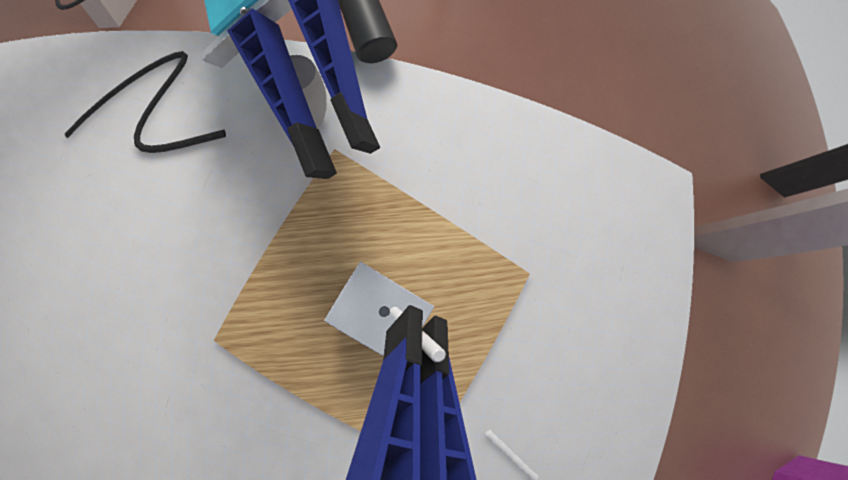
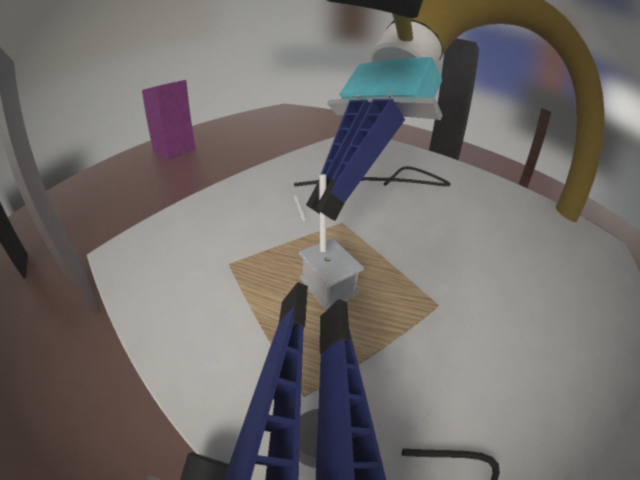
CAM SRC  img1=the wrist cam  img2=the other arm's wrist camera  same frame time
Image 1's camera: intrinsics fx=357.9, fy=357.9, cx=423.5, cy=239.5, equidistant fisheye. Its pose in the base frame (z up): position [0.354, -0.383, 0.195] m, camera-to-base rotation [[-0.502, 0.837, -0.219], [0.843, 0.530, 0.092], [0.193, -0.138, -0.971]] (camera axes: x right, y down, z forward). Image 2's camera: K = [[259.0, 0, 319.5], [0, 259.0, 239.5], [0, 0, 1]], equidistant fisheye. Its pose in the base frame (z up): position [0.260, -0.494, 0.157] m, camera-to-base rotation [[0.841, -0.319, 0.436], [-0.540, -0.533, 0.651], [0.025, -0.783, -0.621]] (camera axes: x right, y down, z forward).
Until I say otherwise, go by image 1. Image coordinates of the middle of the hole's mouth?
(384, 311)

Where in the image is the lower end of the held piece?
(394, 311)

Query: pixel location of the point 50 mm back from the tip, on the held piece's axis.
(426, 343)

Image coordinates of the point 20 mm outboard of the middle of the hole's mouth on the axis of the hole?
(388, 314)

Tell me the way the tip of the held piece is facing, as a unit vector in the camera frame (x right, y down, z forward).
[-0.31, -0.05, 0.95]

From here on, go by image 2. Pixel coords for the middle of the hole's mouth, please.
(327, 259)

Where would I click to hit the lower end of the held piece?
(323, 251)

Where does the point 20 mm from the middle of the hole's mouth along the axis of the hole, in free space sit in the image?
(328, 240)

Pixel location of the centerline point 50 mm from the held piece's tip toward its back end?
(322, 192)

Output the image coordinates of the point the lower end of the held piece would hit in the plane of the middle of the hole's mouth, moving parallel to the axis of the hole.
(322, 257)

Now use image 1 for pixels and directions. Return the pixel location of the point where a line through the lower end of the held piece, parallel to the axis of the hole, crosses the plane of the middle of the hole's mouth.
(392, 310)

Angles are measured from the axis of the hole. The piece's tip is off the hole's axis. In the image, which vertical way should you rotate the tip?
Down

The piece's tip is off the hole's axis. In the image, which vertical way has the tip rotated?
Up

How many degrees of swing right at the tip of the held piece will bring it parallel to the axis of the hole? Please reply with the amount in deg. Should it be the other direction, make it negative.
7

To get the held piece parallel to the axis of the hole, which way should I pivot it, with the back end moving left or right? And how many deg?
Left, 7°

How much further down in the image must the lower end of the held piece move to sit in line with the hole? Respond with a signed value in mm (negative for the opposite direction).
1

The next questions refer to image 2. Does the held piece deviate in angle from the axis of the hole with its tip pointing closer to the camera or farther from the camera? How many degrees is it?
Closer, 12°
